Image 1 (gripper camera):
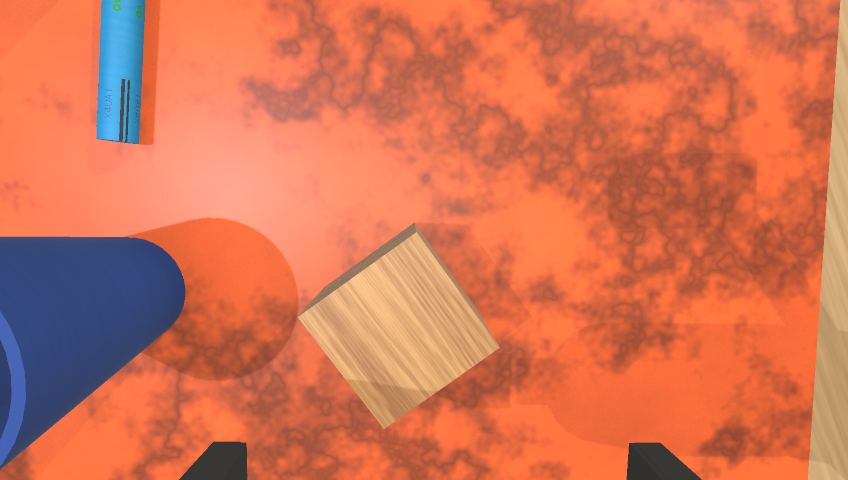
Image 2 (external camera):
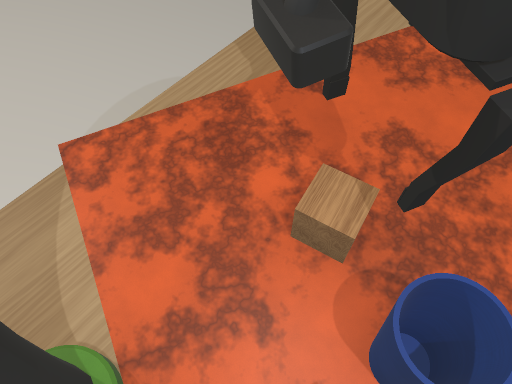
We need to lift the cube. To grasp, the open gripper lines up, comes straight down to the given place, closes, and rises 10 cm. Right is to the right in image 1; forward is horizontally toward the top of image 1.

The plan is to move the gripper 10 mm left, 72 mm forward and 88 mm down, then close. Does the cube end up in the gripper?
No.

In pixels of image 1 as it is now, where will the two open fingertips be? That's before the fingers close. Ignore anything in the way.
[287, 198] and [521, 202]

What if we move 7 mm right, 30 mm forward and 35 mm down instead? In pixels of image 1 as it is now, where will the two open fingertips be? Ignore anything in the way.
[299, 326] and [602, 329]
